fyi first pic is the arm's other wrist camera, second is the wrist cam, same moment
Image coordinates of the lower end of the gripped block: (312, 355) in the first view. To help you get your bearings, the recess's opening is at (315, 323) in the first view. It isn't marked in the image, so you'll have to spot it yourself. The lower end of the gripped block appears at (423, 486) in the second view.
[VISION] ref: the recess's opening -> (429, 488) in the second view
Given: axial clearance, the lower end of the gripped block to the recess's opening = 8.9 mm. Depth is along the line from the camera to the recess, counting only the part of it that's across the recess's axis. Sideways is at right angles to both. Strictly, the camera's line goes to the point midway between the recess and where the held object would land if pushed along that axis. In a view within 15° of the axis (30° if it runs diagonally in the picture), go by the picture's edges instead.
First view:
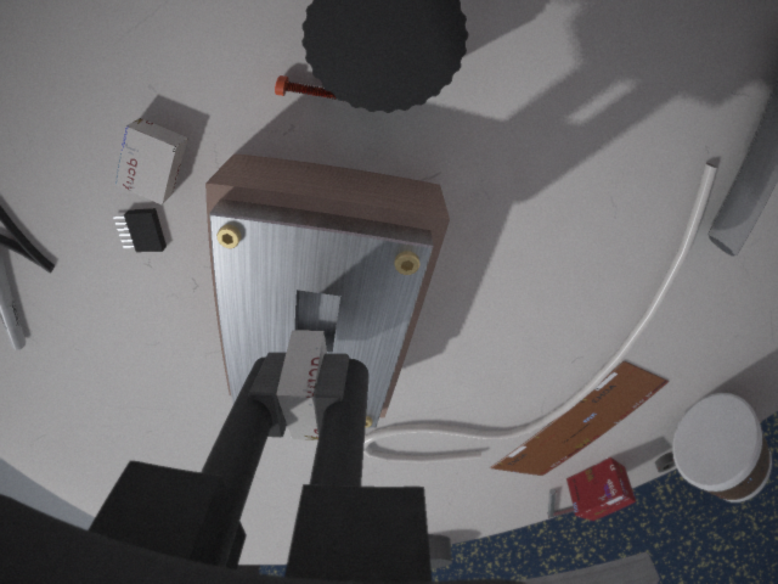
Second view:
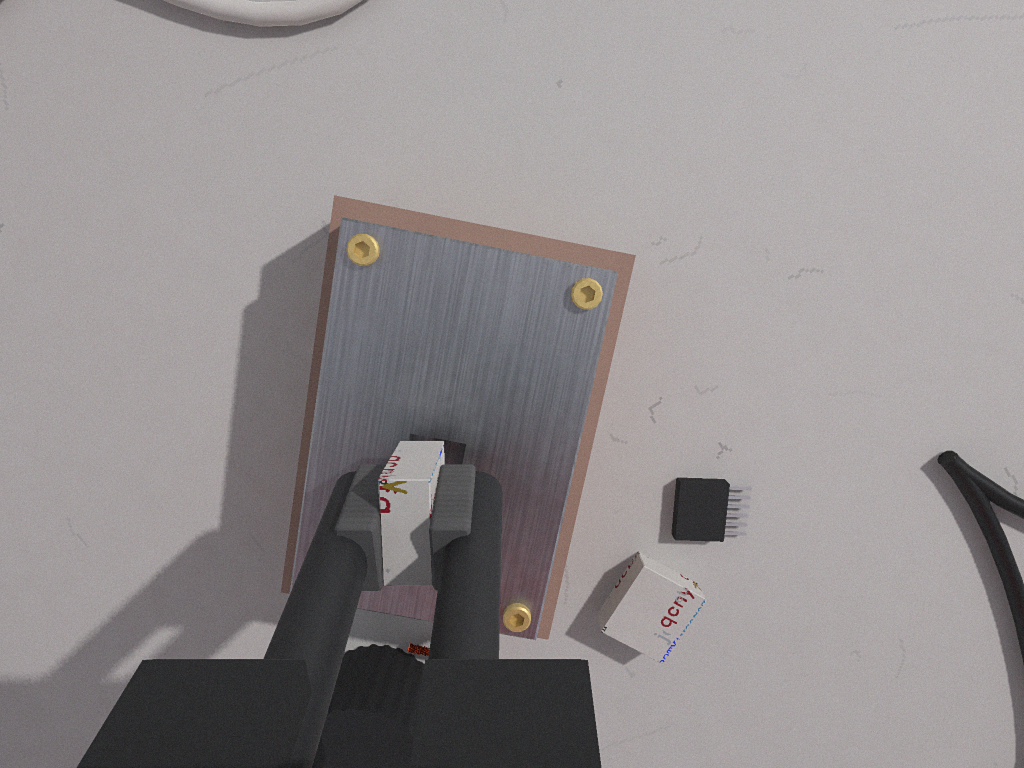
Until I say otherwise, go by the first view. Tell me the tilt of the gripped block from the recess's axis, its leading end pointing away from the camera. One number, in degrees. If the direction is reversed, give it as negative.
+0.7

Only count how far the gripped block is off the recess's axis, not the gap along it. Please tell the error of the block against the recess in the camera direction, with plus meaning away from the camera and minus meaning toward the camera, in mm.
+3.7 mm

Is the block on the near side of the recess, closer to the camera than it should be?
No

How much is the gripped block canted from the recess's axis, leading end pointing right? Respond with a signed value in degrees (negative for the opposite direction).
+0.2

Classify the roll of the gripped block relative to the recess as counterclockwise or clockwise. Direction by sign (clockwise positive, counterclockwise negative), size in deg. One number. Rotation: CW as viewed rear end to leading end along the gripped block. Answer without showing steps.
-11.0

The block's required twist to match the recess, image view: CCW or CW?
CW
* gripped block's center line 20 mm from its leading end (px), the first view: (302, 414)
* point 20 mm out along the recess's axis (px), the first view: (305, 377)
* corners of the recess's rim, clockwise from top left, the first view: (296, 289), (340, 296), (332, 352), (293, 346)
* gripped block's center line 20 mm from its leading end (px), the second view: (407, 529)
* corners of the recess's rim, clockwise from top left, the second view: (409, 433), (466, 443), (447, 542), (393, 532)
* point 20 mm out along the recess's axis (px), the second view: (415, 527)
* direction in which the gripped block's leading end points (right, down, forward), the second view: [0.00, -0.21, 0.98]
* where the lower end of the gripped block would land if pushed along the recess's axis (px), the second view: (429, 471)
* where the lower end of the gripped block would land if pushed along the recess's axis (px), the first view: (316, 332)
